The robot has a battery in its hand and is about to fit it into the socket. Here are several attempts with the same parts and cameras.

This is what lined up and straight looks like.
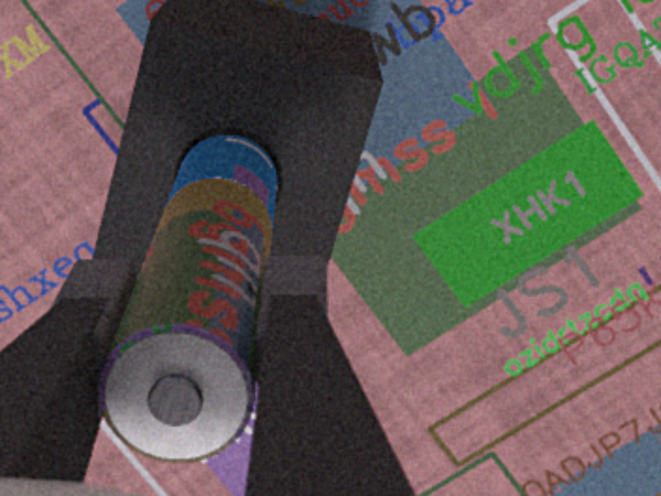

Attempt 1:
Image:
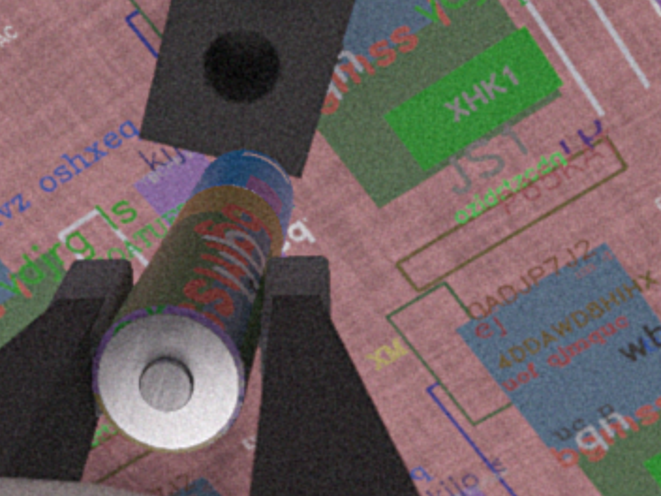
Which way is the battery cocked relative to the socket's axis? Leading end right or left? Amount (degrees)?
Right, 6°

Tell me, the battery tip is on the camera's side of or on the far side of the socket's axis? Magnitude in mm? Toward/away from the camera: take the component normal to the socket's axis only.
Far side, 1.5 mm

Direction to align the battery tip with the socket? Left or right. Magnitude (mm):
Left, 6.6 mm

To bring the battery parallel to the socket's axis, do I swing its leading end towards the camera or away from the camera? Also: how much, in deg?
Towards, 9°

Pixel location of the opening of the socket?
(241,67)

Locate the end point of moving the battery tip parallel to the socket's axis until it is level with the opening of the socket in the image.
(263,75)

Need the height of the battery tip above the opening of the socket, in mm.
68.0 mm

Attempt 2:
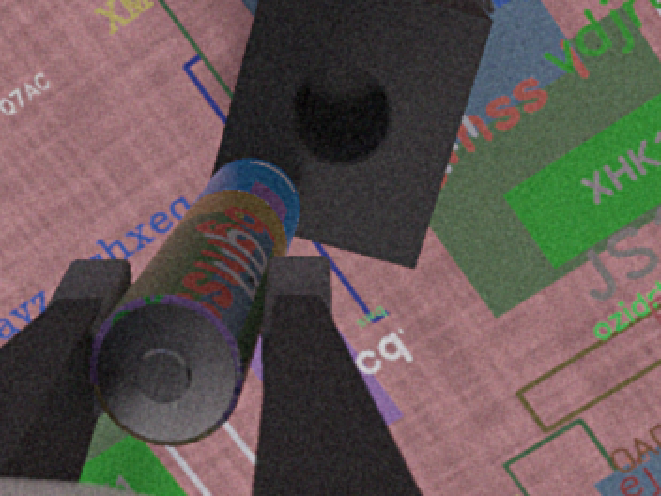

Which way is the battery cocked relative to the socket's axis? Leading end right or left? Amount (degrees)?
Right, 4°

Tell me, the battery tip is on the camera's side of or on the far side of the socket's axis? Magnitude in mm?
Far side, 19.7 mm

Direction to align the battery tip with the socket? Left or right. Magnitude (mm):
Right, 16.5 mm

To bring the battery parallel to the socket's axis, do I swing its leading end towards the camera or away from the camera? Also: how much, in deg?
Towards, 5°

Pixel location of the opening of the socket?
(340,115)

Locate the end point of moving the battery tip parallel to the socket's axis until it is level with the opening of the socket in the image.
(255,189)

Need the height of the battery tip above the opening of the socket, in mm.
9.4 mm

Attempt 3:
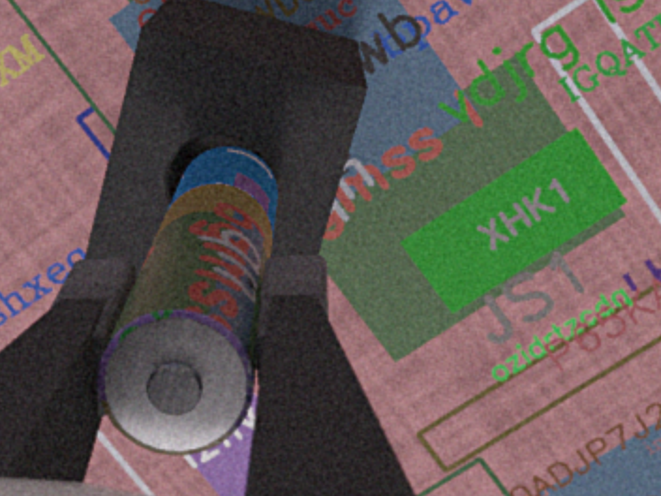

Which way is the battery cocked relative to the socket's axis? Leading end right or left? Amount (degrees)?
Right, 1°

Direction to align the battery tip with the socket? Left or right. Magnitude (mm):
Left, 3.0 mm

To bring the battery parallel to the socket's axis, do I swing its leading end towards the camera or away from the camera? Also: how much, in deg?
Towards, 3°

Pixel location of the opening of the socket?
(216,183)

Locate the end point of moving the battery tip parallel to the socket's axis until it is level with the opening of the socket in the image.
(231,183)

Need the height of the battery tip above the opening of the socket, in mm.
5.2 mm

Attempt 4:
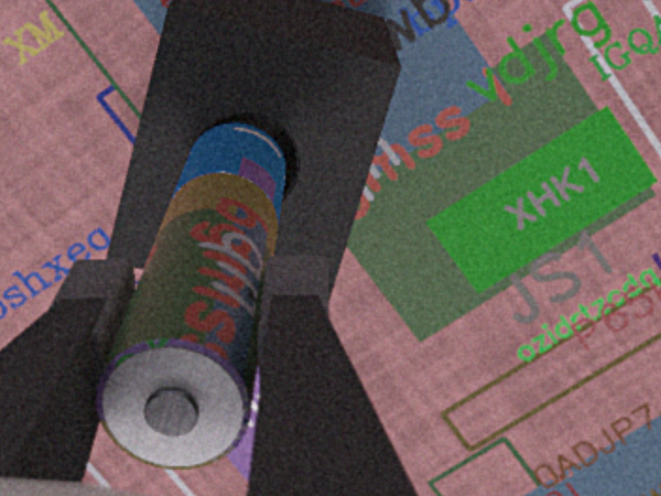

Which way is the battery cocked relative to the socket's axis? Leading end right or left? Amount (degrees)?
Right, 1°

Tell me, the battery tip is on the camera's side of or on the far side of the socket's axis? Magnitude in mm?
Far side, 0.5 mm

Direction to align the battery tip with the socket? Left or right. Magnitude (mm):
Right, 1.7 mm

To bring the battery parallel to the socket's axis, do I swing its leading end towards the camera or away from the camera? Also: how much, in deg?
Away, 4°

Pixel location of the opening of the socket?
(246,163)

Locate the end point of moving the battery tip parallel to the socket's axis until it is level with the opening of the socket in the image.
(237,164)

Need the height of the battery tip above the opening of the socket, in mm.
1.8 mm

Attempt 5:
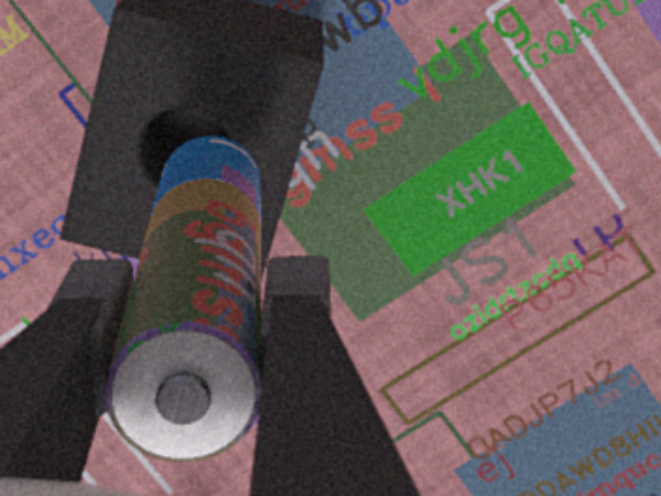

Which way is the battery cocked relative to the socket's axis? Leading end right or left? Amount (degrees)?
Left, 3°

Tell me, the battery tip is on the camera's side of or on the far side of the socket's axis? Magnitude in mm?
Camera's side, 4.2 mm

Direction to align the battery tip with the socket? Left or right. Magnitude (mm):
Left, 7.7 mm

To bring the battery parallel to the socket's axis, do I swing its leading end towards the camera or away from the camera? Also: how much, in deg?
Towards, 2°

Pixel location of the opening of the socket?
(185,151)

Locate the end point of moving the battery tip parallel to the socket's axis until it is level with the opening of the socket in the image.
(221,145)

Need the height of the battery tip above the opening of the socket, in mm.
21.0 mm

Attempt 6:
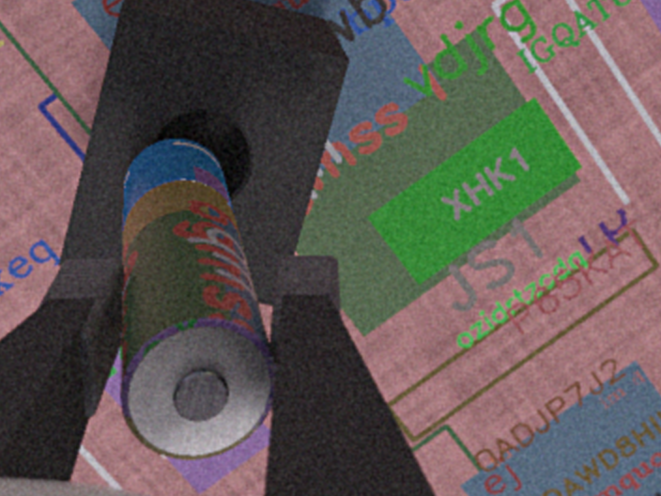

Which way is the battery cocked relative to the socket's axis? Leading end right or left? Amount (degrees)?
Left, 6°

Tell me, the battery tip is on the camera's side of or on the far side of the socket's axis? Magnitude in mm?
Far side, 3.8 mm

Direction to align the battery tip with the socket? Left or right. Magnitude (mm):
Right, 5.1 mm

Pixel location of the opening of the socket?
(200,160)

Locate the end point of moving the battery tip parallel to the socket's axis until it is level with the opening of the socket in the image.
(175,175)

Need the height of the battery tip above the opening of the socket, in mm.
5.3 mm
